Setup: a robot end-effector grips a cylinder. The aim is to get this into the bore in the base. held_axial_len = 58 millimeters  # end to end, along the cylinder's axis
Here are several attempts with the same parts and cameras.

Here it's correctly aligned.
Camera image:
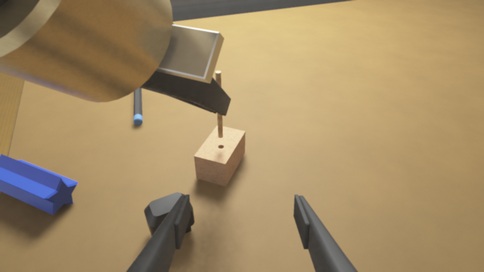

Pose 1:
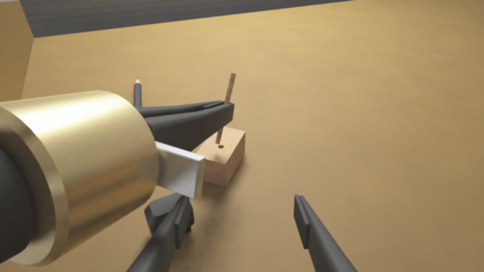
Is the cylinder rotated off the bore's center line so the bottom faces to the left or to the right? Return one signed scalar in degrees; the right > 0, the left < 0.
-15
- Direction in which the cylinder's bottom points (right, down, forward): [-0.23, 0.96, 0.16]
